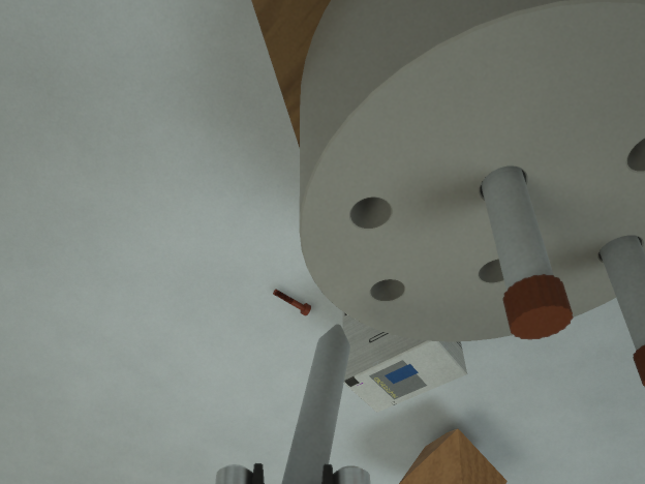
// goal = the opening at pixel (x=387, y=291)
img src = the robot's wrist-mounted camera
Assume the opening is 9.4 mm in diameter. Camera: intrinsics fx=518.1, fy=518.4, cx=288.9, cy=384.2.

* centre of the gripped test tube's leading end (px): [337, 327]
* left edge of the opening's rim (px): [370, 292]
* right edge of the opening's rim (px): [404, 289]
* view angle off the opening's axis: 51°
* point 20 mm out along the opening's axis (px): [393, 352]
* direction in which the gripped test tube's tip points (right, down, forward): [0.20, -0.71, 0.67]
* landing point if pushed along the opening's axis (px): [336, 288]
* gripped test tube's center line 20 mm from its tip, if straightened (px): [340, 394]

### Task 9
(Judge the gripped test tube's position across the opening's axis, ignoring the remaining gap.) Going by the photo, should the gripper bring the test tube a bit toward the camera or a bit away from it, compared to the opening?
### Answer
A bit away from the camera, 3.2 mm.

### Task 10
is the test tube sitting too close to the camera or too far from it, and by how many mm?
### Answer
too close to the camera, 3.2 mm

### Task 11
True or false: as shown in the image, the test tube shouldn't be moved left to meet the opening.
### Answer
True

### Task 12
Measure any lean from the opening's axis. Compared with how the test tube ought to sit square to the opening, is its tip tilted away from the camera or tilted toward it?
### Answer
Away from the camera

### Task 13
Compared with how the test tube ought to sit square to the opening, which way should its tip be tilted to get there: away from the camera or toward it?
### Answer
Toward it

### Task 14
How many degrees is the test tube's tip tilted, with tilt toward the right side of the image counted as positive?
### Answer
8°
